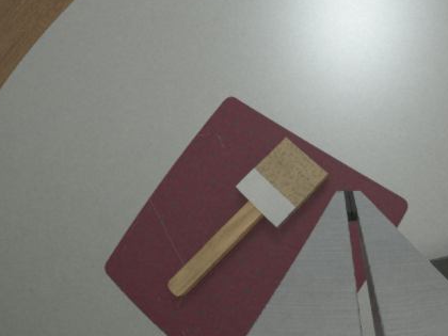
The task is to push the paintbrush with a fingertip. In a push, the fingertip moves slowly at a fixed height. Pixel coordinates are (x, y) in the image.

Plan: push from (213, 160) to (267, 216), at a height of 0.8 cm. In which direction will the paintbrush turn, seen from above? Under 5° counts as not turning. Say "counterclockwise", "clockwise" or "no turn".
clockwise
